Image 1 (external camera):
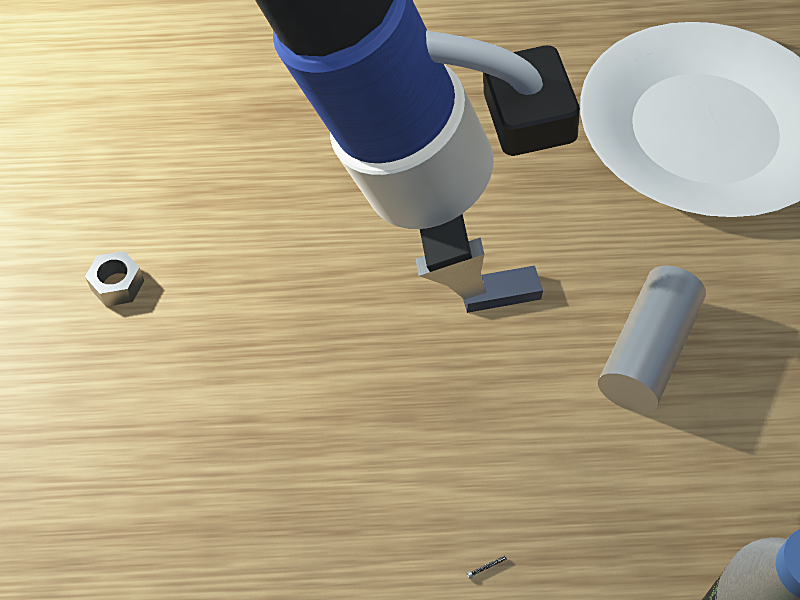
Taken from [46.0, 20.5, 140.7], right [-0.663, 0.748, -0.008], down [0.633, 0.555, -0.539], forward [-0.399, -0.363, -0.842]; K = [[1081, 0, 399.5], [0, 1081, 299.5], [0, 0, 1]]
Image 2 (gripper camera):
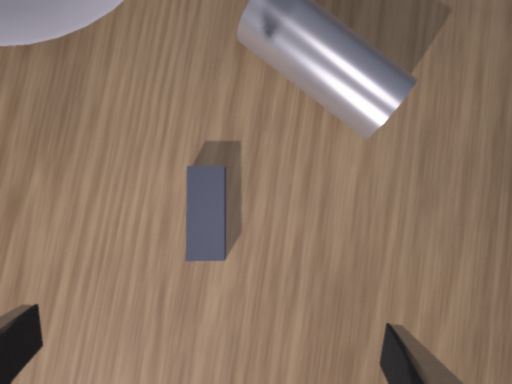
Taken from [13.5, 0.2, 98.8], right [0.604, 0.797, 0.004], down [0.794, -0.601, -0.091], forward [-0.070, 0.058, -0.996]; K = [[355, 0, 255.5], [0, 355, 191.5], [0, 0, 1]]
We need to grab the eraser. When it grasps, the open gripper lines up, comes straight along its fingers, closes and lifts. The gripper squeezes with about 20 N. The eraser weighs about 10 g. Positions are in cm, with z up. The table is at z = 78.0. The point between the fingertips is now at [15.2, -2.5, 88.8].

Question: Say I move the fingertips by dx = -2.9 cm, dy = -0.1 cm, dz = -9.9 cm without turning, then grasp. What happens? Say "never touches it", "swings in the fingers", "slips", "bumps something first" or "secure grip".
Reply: secure grip

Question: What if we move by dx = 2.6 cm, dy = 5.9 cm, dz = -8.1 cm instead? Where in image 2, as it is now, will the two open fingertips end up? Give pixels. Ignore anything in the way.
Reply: [264, 249] and [449, 259]

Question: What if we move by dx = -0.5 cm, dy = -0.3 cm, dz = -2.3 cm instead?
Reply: [66, 300] and [342, 315]

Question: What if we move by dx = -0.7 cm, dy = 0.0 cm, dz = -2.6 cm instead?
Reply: [74, 286] and [342, 300]

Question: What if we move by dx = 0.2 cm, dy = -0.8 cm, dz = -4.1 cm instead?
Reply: [90, 310] and [331, 323]

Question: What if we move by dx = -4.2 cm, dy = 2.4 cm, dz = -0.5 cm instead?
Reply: [38, 154] and [349, 170]

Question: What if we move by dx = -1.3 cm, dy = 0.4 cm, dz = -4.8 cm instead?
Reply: [102, 260] and [328, 272]
